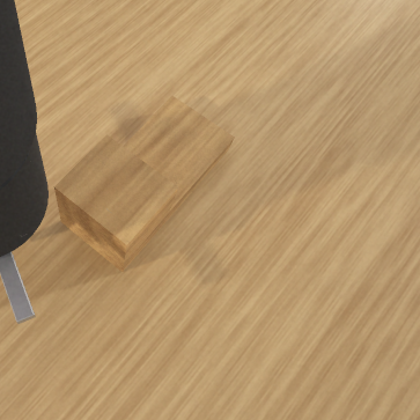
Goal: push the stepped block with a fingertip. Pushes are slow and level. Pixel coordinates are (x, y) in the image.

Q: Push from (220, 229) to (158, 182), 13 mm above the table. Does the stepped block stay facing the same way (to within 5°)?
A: No
